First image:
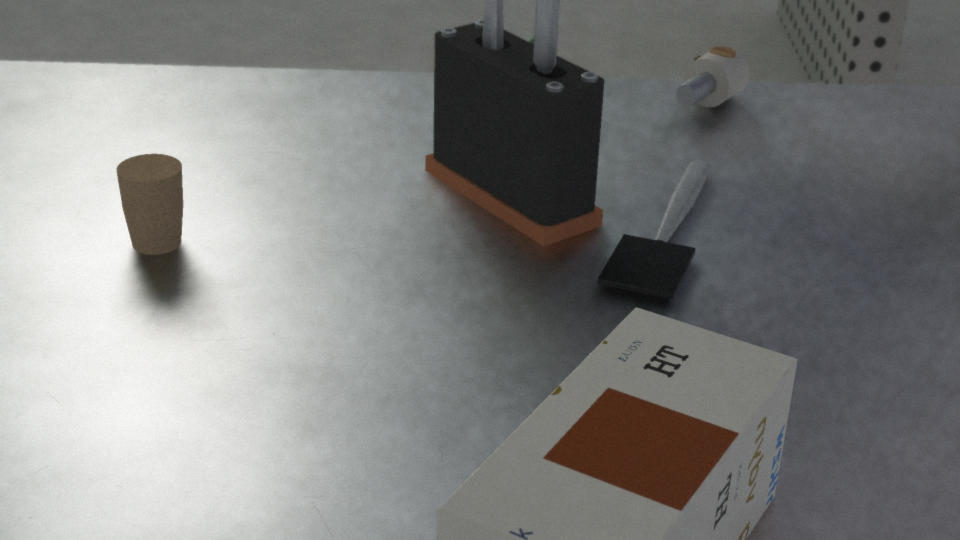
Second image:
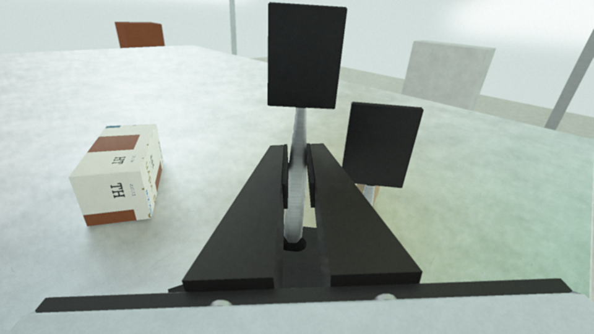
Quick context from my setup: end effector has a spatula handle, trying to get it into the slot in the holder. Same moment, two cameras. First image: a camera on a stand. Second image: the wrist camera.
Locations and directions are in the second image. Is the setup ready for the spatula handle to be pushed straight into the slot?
Not yet. Twist the spatula handle 7 degrees clockwise, as seen from its rear end. Then guide it straight in.
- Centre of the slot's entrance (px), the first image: [548, 70]
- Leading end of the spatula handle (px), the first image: [544, 71]
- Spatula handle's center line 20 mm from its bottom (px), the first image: [546, 23]
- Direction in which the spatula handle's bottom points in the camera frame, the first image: [-0.02, 0.86, 0.51]
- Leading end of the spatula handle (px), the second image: [292, 240]
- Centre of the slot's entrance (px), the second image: [291, 243]
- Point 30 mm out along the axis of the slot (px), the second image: [294, 200]
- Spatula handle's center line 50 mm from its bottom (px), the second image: [297, 164]
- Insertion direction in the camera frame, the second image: [-0.06, 0.87, 0.48]
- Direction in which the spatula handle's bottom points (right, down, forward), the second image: [-0.06, 0.87, 0.48]
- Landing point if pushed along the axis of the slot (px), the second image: [292, 240]
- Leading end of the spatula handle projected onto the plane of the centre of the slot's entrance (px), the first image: [544, 71]
